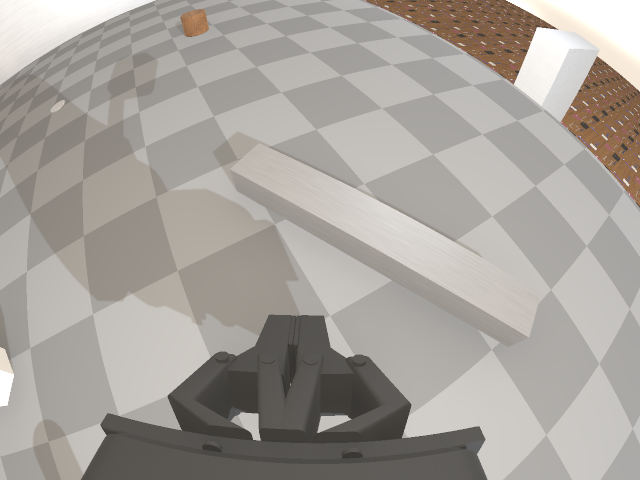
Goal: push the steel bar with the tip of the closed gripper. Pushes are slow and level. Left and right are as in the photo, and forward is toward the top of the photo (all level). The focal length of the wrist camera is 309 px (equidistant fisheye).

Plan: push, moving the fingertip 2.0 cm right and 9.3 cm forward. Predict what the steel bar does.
It slides, and turns clockwise by about 30° (seen from above).

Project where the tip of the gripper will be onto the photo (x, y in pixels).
(339, 169)

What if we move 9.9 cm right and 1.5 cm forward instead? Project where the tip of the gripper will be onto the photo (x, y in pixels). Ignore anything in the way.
(502, 295)

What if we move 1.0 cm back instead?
(296, 358)
